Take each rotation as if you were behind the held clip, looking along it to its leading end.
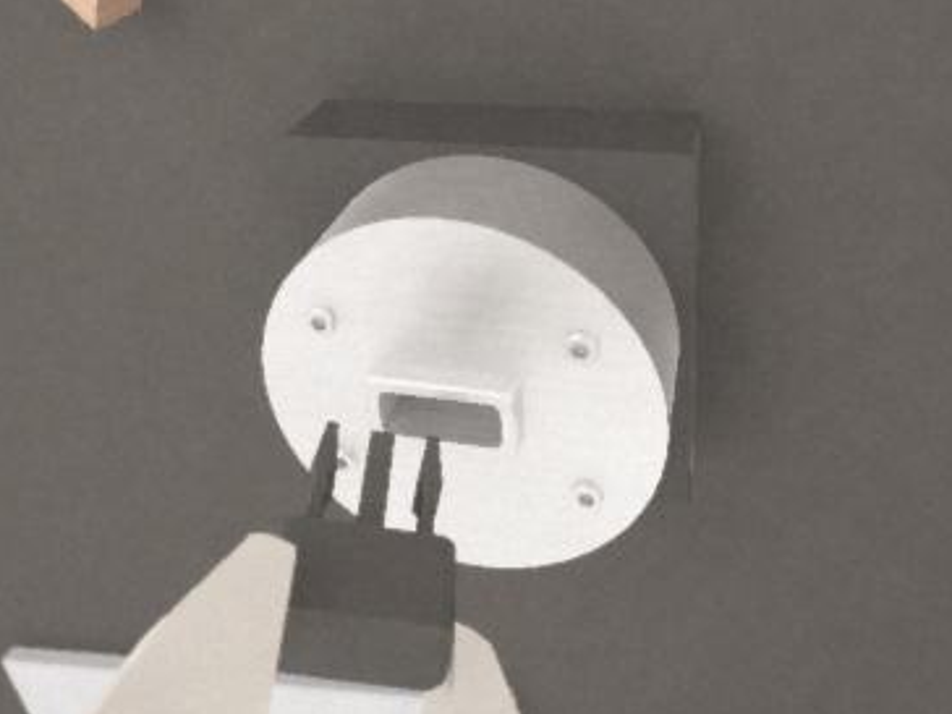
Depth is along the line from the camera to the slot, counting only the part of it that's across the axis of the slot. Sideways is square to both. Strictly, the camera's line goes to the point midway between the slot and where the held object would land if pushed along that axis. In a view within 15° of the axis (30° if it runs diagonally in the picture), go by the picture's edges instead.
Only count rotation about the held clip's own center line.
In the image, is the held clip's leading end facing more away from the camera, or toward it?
Away
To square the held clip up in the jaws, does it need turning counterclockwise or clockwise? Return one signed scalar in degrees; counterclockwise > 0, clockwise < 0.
-28
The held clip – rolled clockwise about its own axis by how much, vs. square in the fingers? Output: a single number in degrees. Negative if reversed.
-28
